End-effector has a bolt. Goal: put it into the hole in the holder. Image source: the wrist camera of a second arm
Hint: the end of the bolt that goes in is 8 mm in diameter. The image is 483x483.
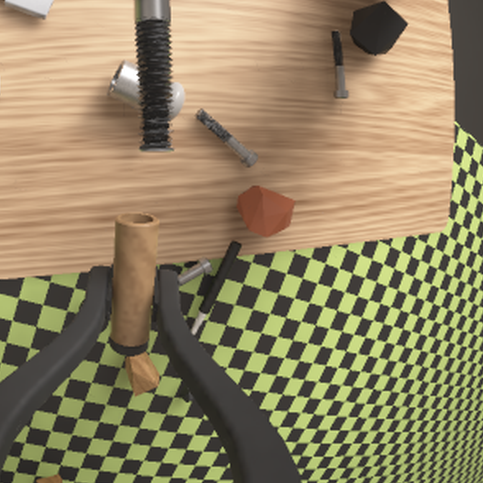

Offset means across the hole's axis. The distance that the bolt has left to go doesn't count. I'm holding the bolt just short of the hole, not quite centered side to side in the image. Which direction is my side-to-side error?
Rightward.
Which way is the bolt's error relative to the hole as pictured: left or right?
Right
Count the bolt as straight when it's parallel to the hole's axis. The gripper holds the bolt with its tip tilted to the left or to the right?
The tip is tilted to the right.
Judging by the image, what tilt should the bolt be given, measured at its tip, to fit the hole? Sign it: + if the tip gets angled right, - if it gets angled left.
-4°
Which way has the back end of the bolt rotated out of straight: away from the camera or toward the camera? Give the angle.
Away from the camera, 5°
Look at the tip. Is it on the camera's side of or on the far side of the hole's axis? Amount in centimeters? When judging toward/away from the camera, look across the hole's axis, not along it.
camera's side, 1.09 cm
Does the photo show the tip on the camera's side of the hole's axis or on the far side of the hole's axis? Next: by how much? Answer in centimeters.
camera's side, 1.09 cm
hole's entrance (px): [137, 218]
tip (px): [156, 151]
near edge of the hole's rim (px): [136, 223]
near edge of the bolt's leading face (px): [156, 152]
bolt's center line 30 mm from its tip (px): [152, 12]
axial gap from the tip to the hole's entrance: 1.85 cm
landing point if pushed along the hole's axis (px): [151, 233]
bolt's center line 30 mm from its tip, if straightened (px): [162, 10]
